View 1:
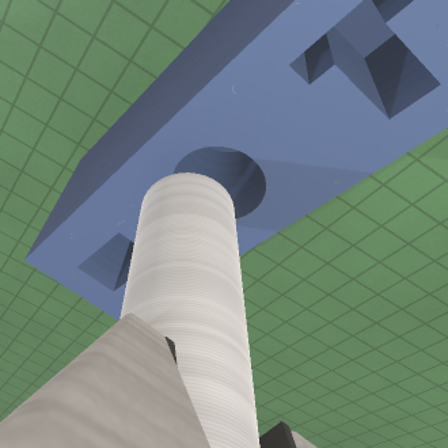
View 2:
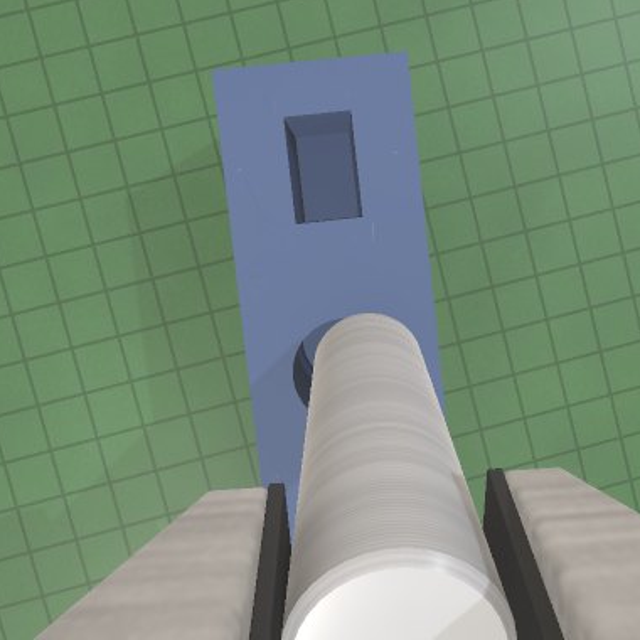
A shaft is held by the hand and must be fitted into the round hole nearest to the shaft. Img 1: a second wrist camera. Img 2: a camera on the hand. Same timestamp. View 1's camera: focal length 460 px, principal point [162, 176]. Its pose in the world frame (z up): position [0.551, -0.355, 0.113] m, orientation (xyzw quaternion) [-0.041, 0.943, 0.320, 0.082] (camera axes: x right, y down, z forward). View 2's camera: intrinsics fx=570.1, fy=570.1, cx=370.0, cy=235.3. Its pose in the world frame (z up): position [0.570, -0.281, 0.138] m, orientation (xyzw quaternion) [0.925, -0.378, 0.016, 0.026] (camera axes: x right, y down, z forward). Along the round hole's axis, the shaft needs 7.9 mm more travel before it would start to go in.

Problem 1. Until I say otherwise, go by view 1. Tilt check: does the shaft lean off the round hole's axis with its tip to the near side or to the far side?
far side

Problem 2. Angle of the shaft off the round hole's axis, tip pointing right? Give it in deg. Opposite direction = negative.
-6

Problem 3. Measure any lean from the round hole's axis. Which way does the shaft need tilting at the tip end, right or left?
Right

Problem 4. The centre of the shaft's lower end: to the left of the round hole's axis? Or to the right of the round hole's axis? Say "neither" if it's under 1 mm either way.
left

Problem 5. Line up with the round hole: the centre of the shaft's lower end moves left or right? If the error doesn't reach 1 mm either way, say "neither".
right
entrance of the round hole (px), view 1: [218, 185]
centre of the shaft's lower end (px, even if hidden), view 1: [187, 209]
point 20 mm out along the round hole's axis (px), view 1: [207, 263]
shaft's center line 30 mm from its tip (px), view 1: [181, 350]
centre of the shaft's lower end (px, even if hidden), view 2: [368, 362]
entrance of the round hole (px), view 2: [346, 371]
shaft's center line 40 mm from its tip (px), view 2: [388, 554]
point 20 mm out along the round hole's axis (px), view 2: [347, 412]
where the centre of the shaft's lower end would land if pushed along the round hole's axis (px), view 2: [365, 350]
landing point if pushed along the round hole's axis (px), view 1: [193, 183]

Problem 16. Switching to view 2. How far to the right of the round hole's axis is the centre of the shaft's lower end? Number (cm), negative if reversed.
0.33

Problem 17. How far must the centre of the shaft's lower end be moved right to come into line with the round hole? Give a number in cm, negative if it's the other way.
-0.33
